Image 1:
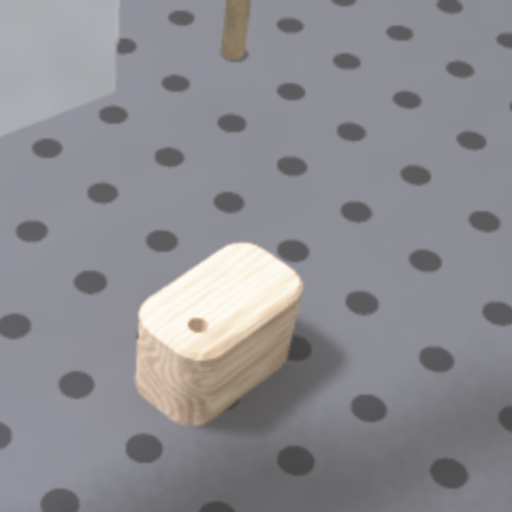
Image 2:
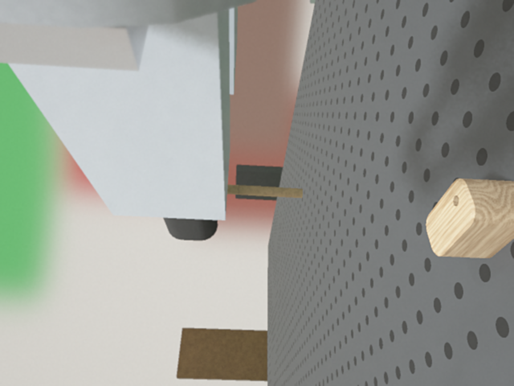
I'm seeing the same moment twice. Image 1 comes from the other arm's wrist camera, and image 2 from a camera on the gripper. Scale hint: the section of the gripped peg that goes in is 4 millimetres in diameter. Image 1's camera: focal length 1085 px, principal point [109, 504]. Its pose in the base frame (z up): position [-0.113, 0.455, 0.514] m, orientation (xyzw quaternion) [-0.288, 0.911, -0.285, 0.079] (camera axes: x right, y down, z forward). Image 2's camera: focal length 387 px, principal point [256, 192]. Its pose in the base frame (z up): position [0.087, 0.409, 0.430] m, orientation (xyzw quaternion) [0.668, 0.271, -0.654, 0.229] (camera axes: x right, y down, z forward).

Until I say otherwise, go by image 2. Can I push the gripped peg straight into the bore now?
Yes. It's lined up and straight, so slide it straight in.
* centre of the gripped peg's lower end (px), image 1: [232, 53]
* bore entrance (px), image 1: [198, 324]
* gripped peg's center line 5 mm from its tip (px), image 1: [235, 26]
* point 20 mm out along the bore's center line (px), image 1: [206, 257]
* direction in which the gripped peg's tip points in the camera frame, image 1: [-0.01, 0.56, 0.83]
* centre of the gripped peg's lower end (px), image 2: [302, 193]
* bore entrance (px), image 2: [455, 200]
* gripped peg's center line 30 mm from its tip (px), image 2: [231, 189]
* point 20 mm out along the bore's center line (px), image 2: [410, 198]
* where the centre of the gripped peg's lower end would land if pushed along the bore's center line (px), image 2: [455, 200]
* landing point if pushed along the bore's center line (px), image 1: [198, 324]

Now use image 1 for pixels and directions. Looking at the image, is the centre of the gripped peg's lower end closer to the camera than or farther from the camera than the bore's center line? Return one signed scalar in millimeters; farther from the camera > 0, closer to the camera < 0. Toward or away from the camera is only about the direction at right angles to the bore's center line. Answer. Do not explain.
0.0
